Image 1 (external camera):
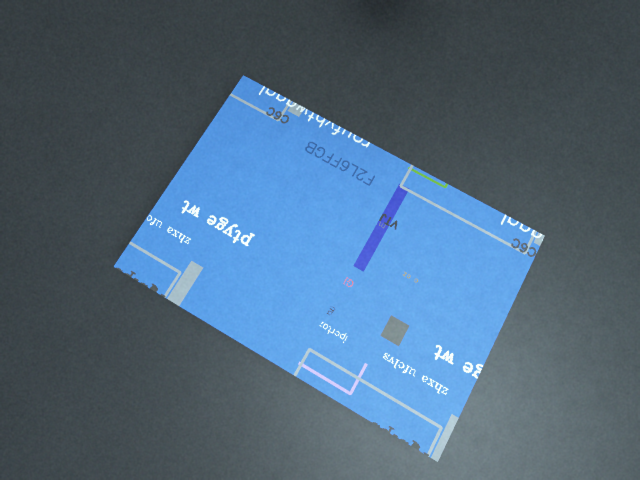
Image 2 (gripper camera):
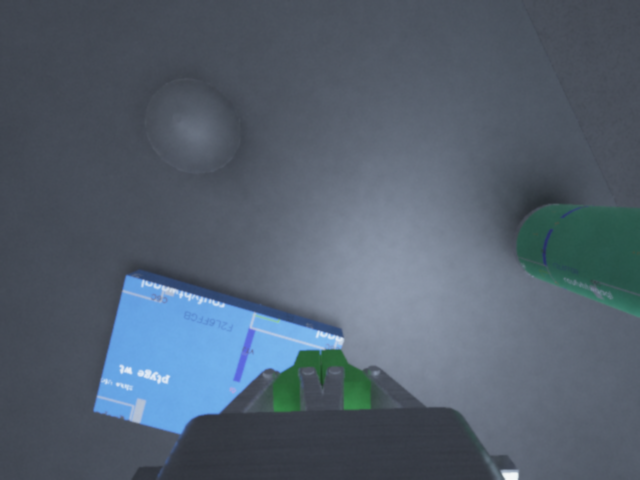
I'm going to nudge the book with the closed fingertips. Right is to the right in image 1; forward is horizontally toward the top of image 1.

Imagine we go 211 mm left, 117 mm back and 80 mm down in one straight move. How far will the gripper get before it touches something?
All the way
